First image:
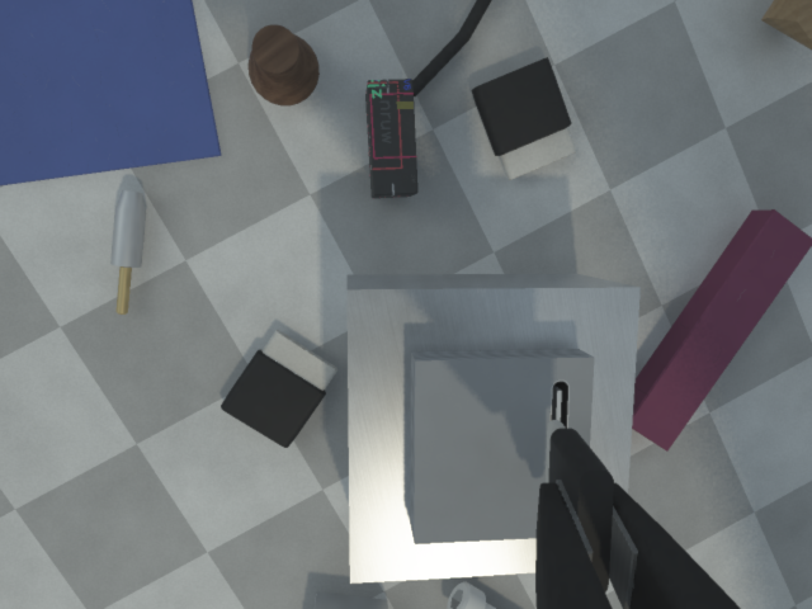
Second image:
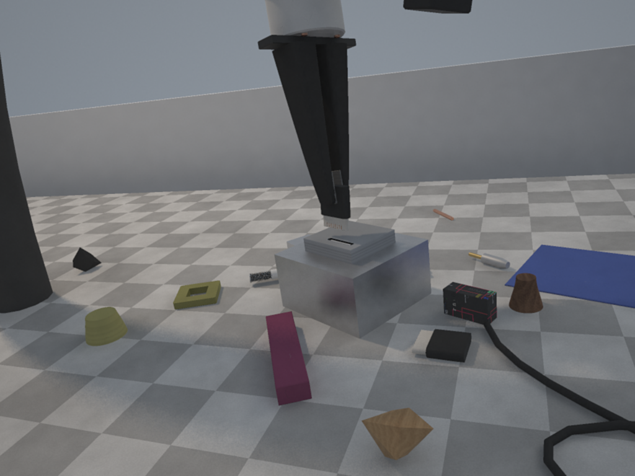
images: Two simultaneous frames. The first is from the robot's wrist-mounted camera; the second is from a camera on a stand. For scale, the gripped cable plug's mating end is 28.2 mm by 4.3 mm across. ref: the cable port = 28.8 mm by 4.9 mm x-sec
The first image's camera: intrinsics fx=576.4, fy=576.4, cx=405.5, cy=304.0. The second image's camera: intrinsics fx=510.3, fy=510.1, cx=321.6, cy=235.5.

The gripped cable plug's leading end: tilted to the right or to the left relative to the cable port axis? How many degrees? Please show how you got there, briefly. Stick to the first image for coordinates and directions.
Leading end at (553, 466)
30 mm back along its center line: (585, 520)
If it were straight, that would be at (597, 520)
The difference has a component of 12.3 px to the left
At about 4.1 px/mm, that's 12.3 / 4.1 = 3.0 mm
Its rear end leans asin(3.0 / 30) = 6° that way, so its leading end points to the right
=> right, 6°
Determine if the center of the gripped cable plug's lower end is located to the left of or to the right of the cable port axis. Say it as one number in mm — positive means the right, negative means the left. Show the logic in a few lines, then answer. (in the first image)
Leading end at (553, 466), cable port at (558, 427)
Gap along the axis ≈ 9.0 mm
Pushed straight in, it lands at (542, 454)
Its miss has a component of 15.3 px to the left
Scale that way ≈ 3.22 px/mm
Offset = 15.3 / 3.22 = 4.8 mm
=> -4.8
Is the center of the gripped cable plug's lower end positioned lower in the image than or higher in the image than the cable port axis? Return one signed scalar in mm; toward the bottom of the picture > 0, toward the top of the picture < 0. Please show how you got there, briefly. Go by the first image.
Leading end at (553, 466), cable port at (558, 427)
Gap along the axis ≈ 9.0 mm
Pushed straight in, it lands at (542, 454)
Its miss has a component of 26.2 px toward the bottom of the picture
Scale that way ≈ 3.18 px/mm
Offset = 26.2 / 3.18 = 8.2 mm
=> +8.2
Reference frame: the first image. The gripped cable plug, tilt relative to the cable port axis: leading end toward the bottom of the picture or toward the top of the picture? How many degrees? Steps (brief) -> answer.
Leading end at (553, 466)
30 mm back along its center line: (585, 520)
If it were straight, that would be at (597, 520)
The difference has a component of 0.4 px toward the bottom of the picture
At about 4.0 px/mm, that's 0.4 / 4.0 = 0.1 mm
Its rear end leans asin(0.1 / 30) = 0° that way
=> 0°
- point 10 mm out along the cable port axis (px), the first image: (571, 440)
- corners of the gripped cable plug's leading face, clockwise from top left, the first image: (547, 420), (562, 420), (558, 512), (543, 512)
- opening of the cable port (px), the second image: (340, 241)
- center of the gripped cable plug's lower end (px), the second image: (336, 227)
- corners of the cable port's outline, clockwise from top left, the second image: (326, 239), (330, 237), (354, 243), (350, 245)
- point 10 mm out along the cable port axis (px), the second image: (338, 230)
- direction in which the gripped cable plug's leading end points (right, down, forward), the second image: [0.05, 0.96, 0.26]
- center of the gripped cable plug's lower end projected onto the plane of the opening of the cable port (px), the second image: (337, 238)
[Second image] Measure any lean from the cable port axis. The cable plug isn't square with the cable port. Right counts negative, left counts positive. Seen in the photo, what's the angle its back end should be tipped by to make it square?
4°
